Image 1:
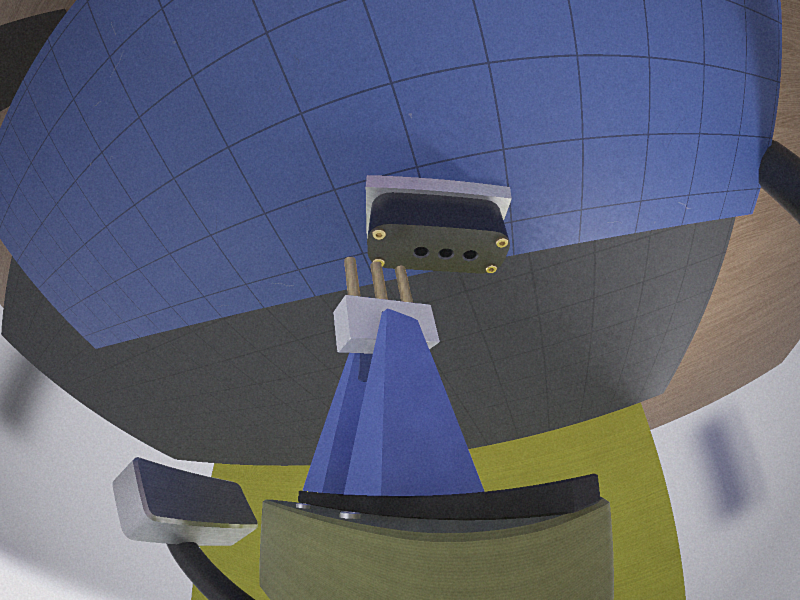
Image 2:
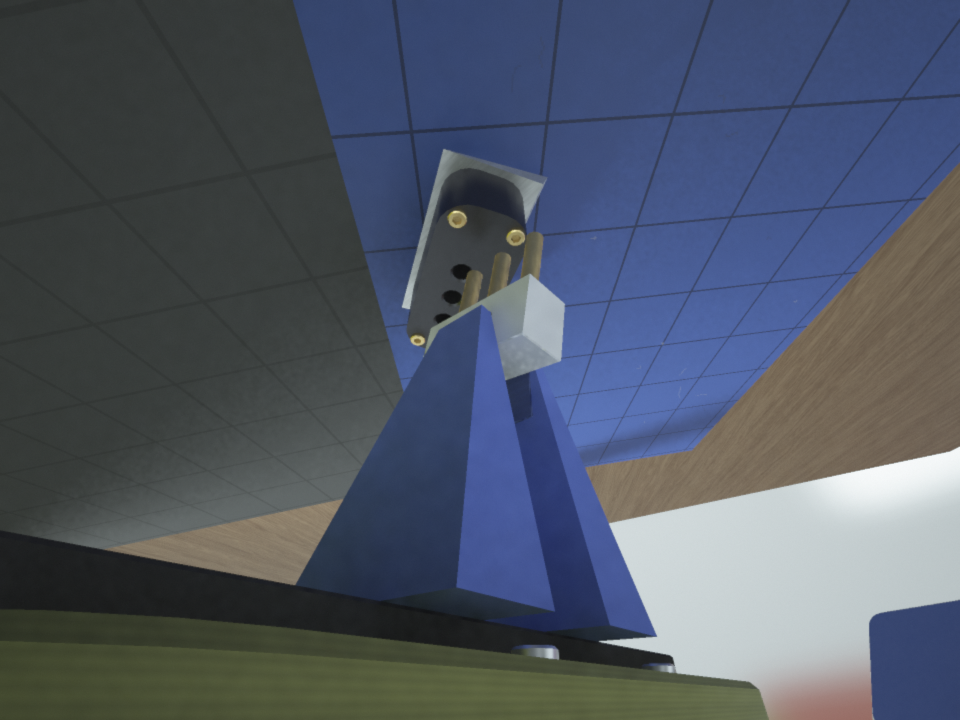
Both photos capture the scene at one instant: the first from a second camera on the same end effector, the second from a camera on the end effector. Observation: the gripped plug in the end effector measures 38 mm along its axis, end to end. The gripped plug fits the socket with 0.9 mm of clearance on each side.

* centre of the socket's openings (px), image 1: (446, 254)
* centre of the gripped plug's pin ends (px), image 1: (375, 264)
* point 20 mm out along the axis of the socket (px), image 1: (449, 287)
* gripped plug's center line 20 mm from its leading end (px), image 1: (382, 305)
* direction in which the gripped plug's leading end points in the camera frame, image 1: [-0.18, -0.86, 0.48]
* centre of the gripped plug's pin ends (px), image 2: (502, 258)
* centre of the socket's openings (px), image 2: (452, 298)
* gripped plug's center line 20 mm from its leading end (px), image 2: (493, 312)
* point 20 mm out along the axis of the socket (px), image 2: (449, 338)
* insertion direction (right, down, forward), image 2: [-0.01, -0.77, 0.64]
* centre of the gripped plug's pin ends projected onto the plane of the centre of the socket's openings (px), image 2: (501, 229)
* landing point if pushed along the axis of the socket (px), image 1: (377, 240)
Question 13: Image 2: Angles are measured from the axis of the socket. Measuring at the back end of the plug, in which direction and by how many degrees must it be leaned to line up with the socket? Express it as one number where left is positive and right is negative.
-8°
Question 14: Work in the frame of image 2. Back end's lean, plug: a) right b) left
b
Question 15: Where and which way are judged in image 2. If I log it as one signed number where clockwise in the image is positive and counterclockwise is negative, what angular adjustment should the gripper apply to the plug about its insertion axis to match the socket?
-26°
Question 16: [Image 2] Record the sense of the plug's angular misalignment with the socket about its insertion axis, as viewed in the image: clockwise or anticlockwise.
clockwise
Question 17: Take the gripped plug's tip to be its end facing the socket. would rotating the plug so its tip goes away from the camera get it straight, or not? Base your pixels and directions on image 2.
yes
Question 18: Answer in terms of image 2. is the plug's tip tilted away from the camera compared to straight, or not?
no
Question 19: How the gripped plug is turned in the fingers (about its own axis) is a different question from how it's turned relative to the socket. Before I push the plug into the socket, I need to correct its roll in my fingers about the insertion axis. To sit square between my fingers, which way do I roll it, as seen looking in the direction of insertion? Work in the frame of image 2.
Clockwise
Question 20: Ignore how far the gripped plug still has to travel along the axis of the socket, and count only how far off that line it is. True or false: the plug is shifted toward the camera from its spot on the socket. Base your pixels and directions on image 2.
True
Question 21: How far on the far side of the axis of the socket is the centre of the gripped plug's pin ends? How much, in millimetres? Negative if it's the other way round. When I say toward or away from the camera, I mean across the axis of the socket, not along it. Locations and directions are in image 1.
-10
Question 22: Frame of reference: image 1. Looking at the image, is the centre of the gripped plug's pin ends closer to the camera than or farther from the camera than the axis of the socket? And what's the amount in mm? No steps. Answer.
closer, 10 mm
